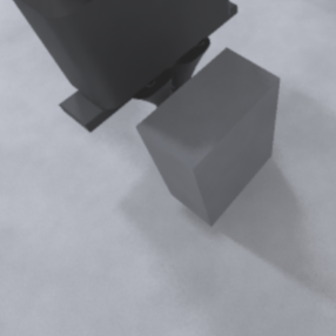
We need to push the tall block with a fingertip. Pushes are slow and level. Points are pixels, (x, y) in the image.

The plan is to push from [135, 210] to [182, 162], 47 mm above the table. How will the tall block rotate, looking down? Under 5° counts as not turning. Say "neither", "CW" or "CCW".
neither
